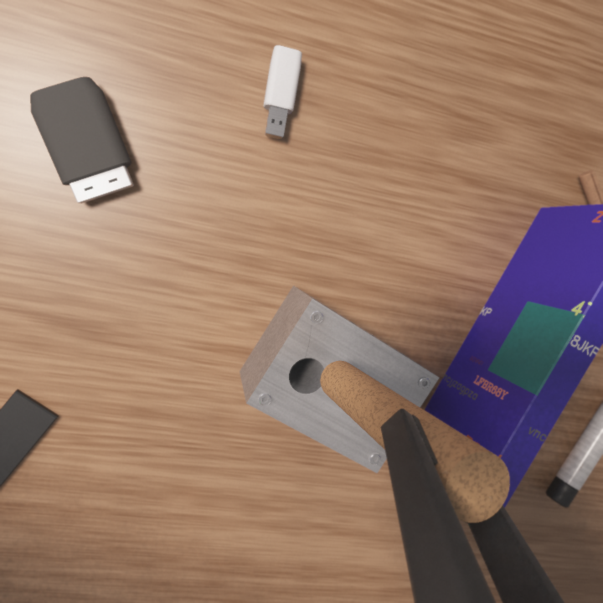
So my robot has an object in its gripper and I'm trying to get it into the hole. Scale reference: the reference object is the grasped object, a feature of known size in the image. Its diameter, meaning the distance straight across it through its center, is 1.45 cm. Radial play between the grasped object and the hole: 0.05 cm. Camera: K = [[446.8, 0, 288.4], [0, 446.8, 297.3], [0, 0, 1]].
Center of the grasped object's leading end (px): [338, 379]
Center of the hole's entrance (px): [307, 376]
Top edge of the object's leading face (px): [338, 360]
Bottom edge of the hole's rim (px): [307, 393]
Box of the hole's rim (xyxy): [288, 358, 325, 393]
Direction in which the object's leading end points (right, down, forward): [-0.23, -0.08, 0.97]
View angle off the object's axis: 25°
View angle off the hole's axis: 23°
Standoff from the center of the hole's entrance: 19.2 mm
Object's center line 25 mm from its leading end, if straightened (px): [361, 405]
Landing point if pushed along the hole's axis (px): [325, 364]

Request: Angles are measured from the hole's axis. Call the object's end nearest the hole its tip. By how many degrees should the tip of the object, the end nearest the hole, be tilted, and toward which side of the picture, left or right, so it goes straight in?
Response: 3° to the right

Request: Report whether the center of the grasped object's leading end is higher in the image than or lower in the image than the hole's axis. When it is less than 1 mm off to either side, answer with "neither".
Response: Higher

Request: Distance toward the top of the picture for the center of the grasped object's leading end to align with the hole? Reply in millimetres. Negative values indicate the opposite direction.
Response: -4.6

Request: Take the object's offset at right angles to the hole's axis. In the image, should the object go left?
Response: Yes

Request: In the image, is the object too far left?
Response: No

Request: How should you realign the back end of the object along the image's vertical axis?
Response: Tilt it down
